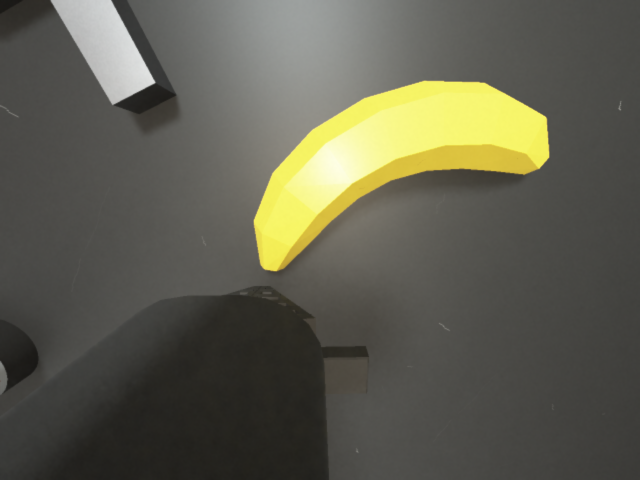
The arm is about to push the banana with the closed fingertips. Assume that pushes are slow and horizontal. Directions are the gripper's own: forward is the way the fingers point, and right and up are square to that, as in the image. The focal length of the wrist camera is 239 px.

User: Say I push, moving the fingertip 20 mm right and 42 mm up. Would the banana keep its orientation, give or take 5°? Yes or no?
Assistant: No
